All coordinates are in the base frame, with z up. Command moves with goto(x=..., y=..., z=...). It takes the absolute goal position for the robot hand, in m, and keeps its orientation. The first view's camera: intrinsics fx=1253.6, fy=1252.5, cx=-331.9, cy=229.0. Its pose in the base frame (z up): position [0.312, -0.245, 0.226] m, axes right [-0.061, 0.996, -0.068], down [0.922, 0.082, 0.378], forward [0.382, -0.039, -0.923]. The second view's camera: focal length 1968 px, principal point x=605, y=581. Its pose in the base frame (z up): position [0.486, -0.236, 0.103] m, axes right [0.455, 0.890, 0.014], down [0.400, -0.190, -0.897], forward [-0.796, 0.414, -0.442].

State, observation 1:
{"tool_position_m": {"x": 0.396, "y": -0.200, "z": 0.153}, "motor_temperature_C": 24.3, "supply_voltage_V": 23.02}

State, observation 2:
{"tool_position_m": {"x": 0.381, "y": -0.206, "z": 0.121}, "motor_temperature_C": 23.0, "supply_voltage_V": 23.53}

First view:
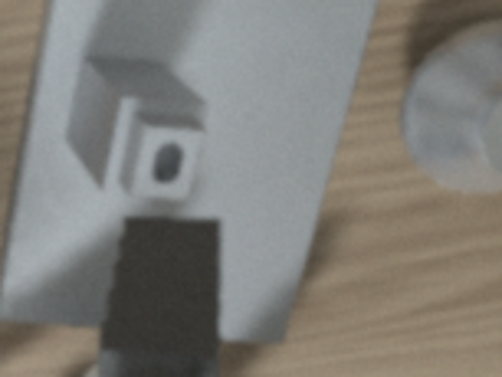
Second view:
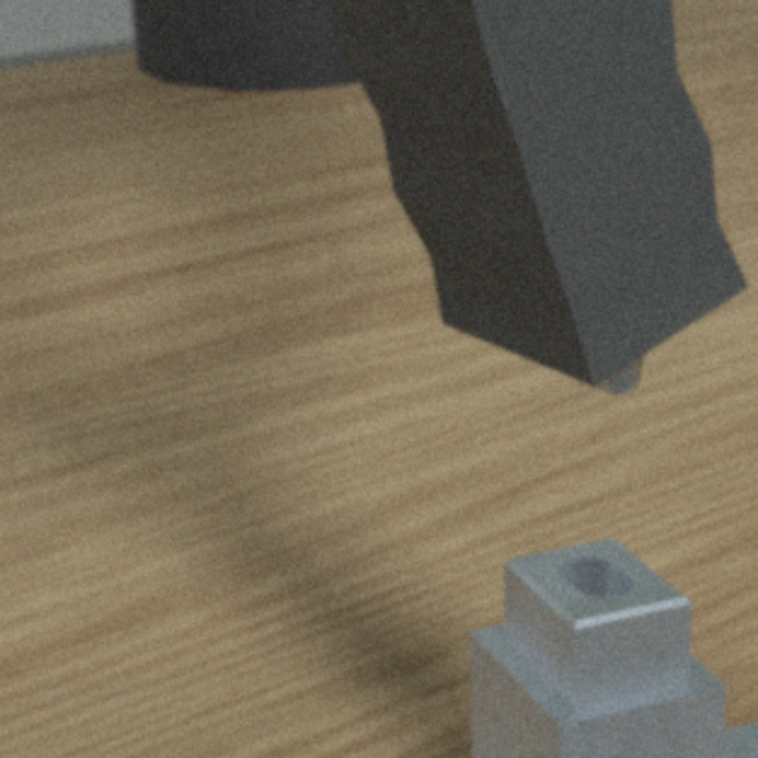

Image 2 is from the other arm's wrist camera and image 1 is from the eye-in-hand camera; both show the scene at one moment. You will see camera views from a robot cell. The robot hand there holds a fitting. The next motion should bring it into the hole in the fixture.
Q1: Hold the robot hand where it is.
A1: goto(x=0.381, y=-0.206, z=0.121)

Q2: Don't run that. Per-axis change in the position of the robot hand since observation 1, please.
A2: {"x": -0.015, "y": -0.006, "z": -0.032}

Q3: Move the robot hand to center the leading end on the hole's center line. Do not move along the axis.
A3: goto(x=0.373, y=-0.203, z=0.121)
